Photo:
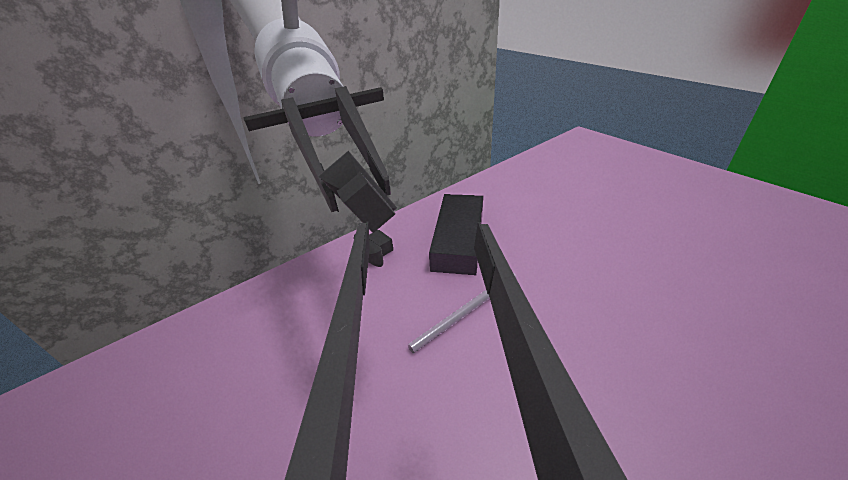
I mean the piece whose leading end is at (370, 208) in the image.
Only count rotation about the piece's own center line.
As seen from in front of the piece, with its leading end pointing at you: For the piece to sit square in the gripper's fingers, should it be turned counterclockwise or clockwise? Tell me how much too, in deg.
Clockwise, 26.1 deg
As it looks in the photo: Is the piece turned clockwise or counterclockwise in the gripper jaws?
Counterclockwise
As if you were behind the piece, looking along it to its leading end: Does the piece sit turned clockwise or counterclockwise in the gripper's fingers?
Clockwise
